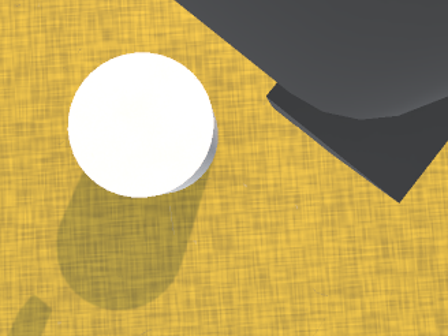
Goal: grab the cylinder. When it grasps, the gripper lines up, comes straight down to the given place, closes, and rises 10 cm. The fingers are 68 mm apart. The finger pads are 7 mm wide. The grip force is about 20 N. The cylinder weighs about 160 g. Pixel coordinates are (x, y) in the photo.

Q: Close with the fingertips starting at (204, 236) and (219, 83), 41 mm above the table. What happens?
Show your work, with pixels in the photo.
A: Way in: clear.
The fingers overlap it by 23 mm from their tips.
They meet a corner or a slope.
That's too steep for friction to hold.
Answer: It slips out as the fingers close.
